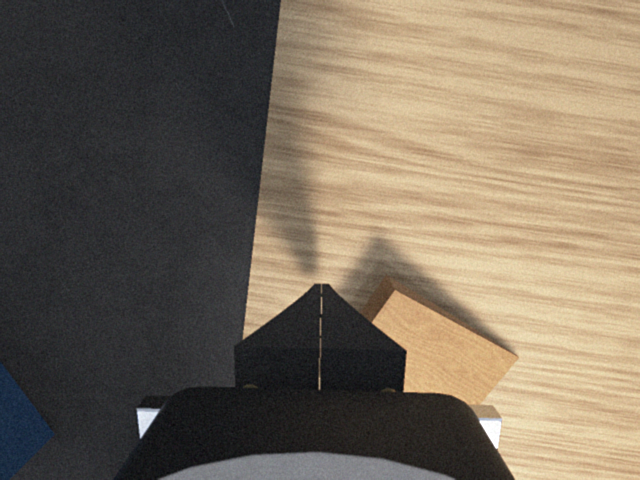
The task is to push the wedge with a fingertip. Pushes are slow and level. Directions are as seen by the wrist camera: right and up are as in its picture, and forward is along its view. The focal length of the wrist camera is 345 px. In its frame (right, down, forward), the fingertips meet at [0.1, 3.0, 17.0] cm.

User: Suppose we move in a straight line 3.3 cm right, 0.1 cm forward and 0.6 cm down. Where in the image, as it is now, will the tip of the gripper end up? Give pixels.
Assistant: [388, 311]

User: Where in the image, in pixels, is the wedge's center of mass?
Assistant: [415, 344]

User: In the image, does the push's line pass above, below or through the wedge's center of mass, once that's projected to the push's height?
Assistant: Above it

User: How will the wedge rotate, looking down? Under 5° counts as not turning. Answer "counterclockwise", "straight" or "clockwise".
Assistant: clockwise

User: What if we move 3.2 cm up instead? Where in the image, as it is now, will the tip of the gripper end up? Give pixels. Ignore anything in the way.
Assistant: [321, 235]
